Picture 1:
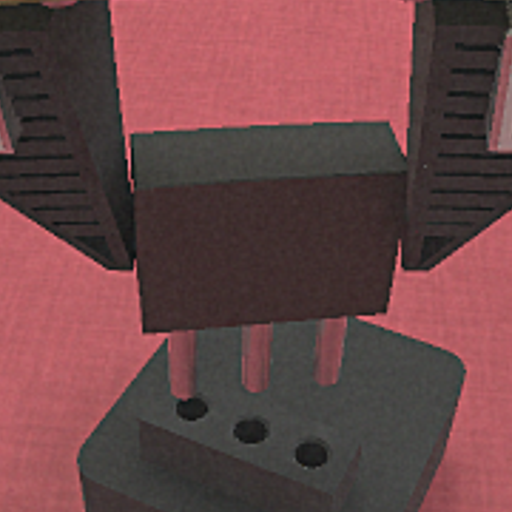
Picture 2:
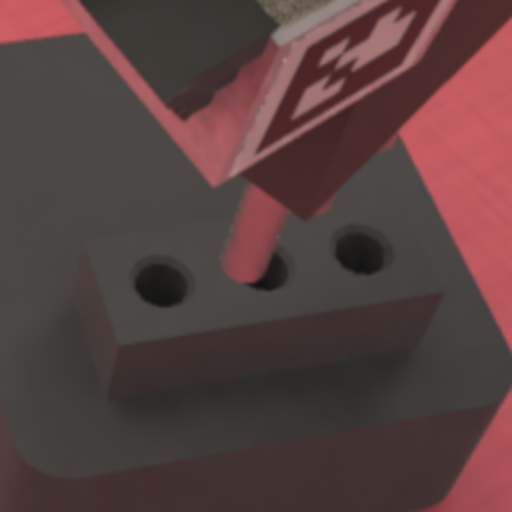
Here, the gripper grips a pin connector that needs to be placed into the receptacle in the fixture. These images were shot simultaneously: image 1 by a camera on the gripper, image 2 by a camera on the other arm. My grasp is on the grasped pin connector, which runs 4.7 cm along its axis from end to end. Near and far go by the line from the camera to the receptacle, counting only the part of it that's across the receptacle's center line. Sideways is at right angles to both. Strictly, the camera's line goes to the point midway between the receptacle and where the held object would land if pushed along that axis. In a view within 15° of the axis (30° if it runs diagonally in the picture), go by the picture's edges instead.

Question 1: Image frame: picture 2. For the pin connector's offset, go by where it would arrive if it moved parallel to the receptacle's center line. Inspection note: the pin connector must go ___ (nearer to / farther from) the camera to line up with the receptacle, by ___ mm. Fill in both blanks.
Farther from, 1 mm
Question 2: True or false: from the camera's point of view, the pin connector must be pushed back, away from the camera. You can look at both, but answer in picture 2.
True
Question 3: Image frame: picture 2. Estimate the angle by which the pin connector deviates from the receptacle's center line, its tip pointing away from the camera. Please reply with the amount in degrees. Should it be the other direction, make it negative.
1
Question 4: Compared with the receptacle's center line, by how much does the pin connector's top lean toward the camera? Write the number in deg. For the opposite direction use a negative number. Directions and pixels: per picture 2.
1
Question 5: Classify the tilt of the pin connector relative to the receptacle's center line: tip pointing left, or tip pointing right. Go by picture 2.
left
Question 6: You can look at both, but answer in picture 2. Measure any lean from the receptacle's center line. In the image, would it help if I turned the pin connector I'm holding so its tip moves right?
Yes
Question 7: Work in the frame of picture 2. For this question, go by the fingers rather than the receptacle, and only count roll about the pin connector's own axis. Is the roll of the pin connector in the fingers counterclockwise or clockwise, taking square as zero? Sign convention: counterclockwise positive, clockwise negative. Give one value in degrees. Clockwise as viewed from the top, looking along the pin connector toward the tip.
12
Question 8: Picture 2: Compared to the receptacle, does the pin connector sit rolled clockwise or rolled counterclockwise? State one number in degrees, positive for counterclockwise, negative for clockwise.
34
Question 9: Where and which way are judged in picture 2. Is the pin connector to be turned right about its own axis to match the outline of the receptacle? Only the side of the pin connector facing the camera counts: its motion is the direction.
no
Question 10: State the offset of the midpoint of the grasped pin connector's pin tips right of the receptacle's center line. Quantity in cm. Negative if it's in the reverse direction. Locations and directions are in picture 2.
0.2
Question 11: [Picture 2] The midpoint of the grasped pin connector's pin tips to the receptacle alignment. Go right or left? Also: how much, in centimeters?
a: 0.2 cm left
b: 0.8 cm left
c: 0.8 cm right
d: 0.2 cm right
a
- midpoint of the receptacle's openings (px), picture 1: [250, 428]
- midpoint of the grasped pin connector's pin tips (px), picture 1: [255, 381]
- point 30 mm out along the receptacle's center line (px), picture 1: [257, 304]
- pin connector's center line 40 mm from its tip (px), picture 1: [266, 190]
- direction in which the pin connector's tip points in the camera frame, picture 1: [-0.11, 0.66, 0.75]
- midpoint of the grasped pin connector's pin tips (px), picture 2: [310, 196]
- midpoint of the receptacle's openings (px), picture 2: [263, 265]
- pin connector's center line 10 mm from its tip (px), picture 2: [334, 138]
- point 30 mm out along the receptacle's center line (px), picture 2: [323, 87]
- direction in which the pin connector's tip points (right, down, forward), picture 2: [-0.06, 0.61, 0.79]
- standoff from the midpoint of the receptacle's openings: 1.5 cm
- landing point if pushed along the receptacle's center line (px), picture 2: [281, 278]
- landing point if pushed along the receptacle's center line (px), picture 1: [252, 439]
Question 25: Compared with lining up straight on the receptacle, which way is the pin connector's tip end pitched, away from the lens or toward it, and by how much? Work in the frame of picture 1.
Away from the lens, 2°
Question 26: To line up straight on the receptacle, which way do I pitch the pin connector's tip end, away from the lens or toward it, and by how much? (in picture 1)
Toward the lens, 2°
